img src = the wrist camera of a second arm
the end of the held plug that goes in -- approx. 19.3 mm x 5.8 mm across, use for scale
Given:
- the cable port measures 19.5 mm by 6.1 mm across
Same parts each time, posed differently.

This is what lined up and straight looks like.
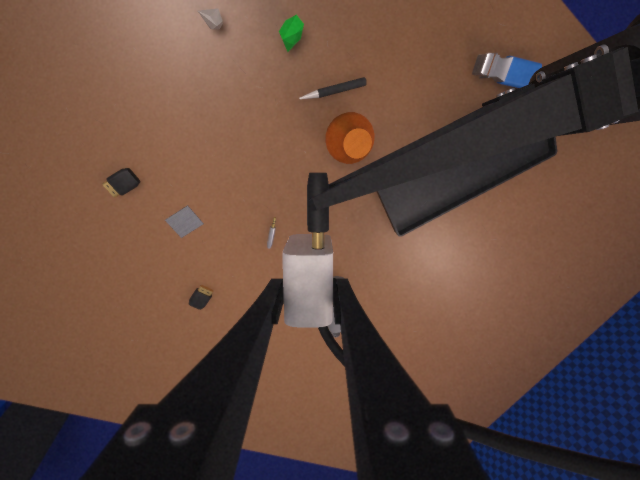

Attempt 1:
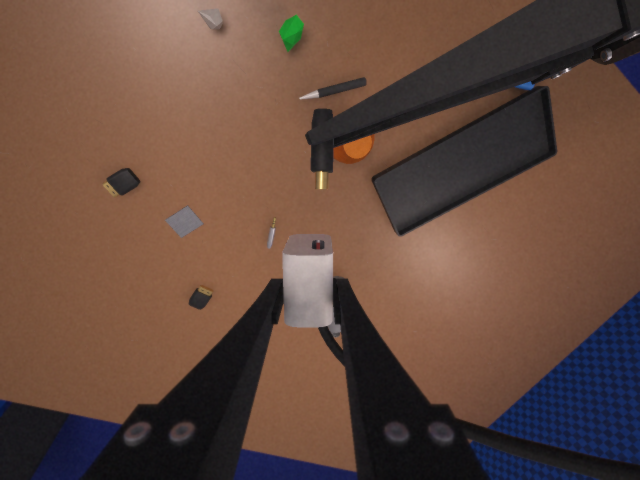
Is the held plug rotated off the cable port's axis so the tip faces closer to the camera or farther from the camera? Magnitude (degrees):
Closer, 3°
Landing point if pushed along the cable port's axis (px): (321, 243)
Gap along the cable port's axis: 26.7 mm

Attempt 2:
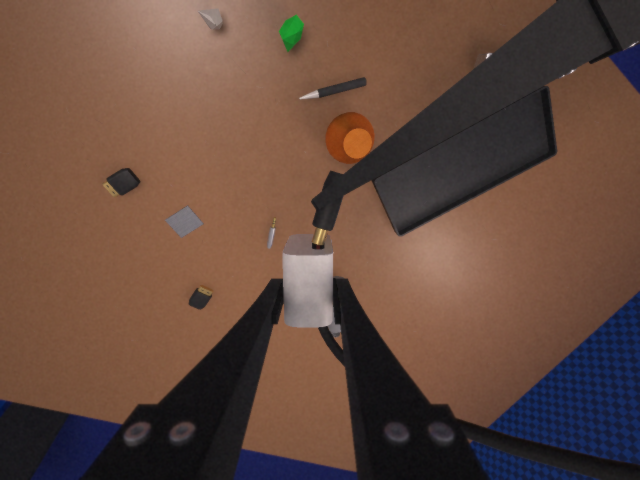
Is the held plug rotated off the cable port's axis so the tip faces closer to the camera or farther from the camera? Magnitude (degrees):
Closer, 1°
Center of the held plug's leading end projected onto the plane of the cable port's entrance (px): (318, 243)
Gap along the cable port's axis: 1.2 mm

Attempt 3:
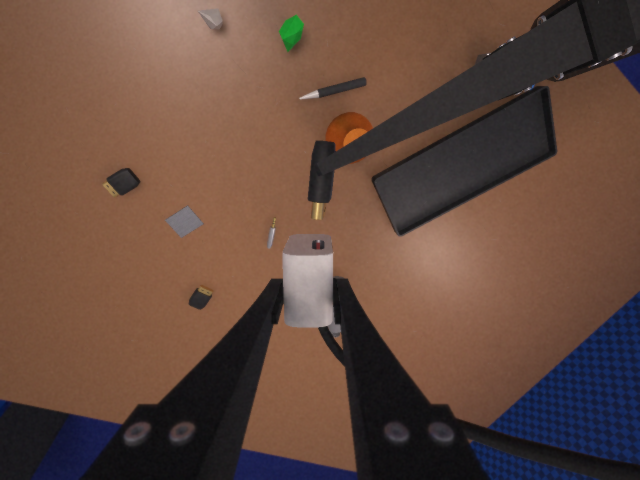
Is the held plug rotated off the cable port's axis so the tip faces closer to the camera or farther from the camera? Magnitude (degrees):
Farther, 1°
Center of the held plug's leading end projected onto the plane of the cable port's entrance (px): (318, 244)
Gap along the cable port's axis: 13.9 mm

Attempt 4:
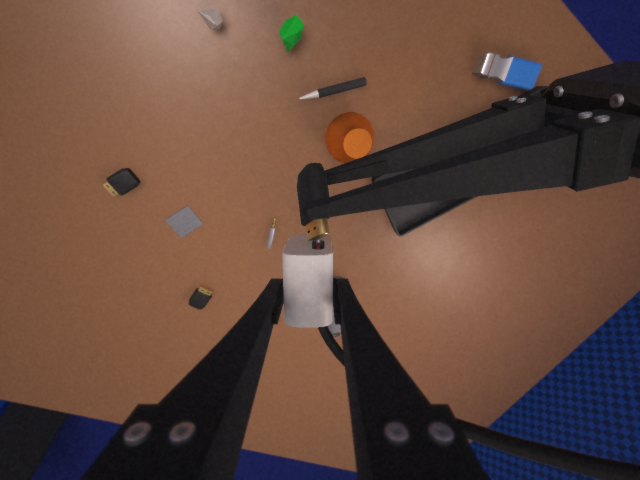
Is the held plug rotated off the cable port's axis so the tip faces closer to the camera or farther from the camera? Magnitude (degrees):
Closer, 20°
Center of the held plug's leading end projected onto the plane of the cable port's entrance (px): (318, 244)
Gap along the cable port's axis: 3.6 mm
